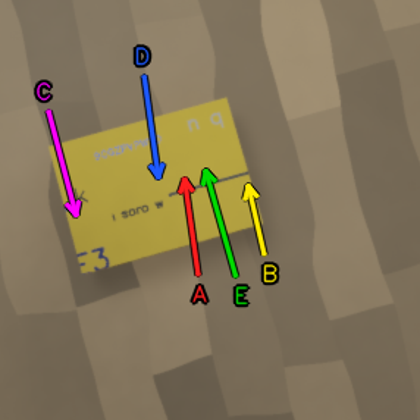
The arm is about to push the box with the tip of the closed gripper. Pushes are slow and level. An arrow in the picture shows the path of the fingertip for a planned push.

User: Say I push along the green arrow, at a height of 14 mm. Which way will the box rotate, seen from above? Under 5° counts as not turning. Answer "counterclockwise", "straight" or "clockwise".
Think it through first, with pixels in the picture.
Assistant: The push goes from (235, 276) to (205, 170).
In the picture, it goes mostly up.
The center of mass is at (157, 187).
The push's line passes right of the center of mass.
Pushing up, right of the center of mass, turns it counterclockwise.
Answer: counterclockwise
